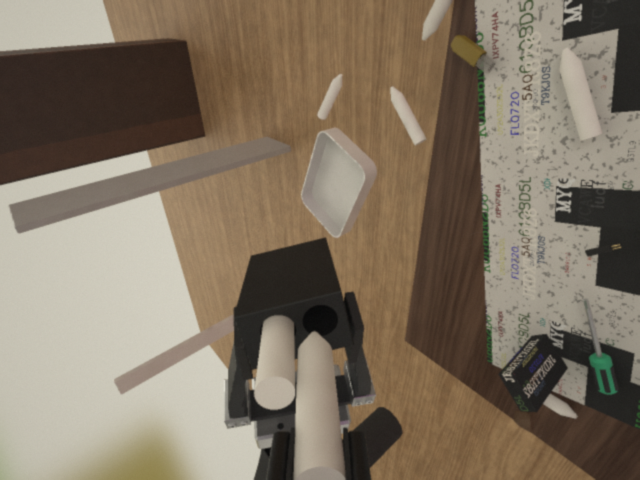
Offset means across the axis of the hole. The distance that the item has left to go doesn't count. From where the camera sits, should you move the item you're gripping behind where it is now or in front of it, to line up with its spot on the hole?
In front
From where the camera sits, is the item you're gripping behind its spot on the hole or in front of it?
Behind
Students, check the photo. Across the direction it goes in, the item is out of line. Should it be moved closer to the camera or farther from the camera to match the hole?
Closer
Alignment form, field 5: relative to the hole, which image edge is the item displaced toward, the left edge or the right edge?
Left edge
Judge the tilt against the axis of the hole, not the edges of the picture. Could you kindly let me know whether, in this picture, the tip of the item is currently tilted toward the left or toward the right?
The tip is tilted toward the right.
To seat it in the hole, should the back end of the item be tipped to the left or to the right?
right
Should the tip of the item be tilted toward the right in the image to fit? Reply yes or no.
no
